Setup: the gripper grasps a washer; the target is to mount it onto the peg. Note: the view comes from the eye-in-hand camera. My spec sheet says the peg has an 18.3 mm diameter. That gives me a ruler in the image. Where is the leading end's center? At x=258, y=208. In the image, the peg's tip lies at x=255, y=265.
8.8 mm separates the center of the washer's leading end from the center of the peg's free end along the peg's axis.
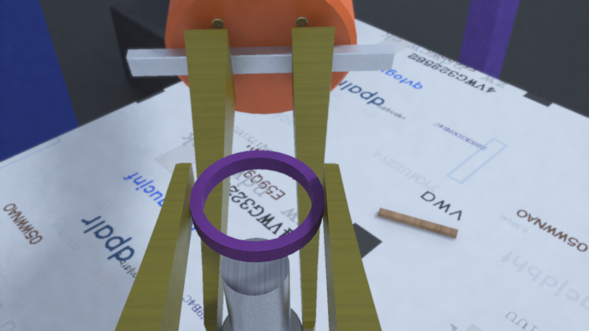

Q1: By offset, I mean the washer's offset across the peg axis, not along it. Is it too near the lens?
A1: No

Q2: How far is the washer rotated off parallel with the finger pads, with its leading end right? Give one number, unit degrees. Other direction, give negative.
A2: 0

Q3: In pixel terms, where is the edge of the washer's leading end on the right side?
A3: x=322, y=203

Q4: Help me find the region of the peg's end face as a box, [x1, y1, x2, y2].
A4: [220, 237, 289, 295]

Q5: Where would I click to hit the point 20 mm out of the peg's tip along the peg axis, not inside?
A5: x=250, y=217

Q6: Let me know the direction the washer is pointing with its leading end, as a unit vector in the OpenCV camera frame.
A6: [-0.02, 0.70, 0.71]

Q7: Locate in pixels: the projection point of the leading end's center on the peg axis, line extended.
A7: x=253, y=245

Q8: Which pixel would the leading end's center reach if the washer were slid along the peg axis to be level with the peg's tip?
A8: x=259, y=228
